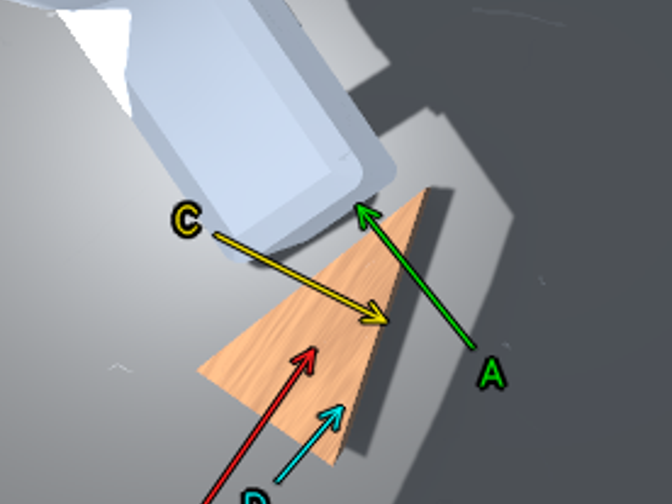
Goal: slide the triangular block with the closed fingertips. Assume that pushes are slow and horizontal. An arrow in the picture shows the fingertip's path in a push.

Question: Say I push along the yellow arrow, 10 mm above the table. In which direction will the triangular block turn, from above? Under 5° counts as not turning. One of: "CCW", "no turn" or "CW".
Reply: CW
